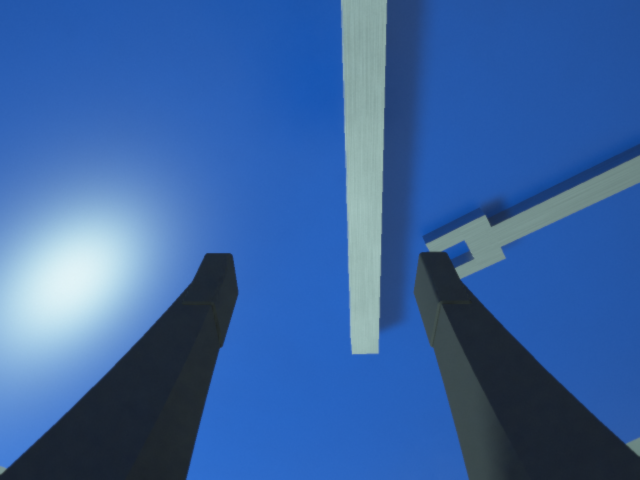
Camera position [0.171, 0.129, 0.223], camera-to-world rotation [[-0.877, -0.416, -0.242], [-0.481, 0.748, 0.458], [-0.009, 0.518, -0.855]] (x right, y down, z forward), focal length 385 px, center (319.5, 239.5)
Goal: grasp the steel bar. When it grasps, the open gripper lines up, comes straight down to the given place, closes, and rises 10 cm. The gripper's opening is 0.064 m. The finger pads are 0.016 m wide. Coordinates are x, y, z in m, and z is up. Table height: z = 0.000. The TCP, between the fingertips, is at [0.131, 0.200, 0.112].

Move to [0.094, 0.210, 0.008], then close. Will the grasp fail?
No.

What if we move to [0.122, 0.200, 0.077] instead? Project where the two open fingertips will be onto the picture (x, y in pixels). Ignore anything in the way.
[269, 233] and [414, 232]

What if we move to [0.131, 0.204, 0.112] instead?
[231, 282] and [409, 281]

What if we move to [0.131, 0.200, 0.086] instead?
[248, 237] and [402, 236]

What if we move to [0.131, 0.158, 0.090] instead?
[293, 153] and [473, 151]

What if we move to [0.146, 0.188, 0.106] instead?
[211, 222] and [395, 221]

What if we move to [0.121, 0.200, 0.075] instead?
[272, 232] and [416, 231]

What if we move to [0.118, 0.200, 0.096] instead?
[274, 263] and [434, 262]
